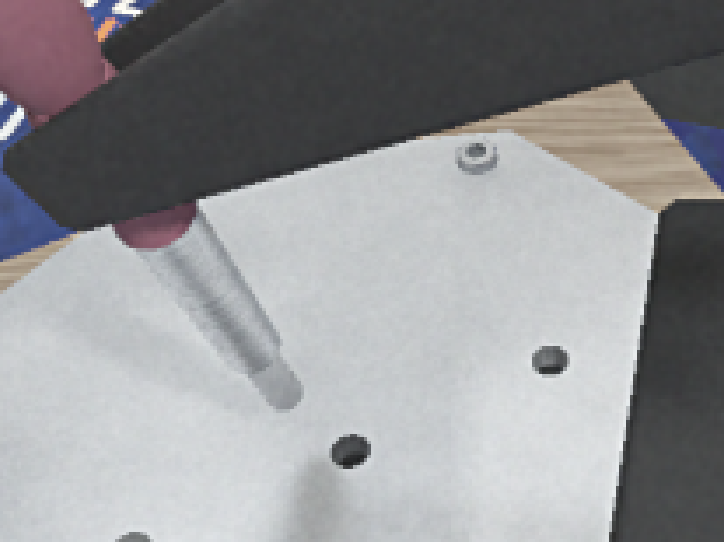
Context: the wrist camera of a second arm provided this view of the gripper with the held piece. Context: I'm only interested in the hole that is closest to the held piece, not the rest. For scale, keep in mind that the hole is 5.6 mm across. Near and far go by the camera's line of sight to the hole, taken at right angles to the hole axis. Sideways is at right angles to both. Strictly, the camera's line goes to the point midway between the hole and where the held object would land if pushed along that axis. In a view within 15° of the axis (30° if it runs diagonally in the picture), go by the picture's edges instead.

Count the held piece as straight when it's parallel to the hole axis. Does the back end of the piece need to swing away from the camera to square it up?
Yes
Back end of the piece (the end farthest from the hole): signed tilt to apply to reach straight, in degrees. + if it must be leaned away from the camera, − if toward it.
8°
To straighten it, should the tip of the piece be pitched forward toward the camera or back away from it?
The tip should be pitched forward toward the camera.
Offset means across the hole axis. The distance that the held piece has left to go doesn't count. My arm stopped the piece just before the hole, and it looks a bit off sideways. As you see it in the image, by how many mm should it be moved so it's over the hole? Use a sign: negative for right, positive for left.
-6.1 mm
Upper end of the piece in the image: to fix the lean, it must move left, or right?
right
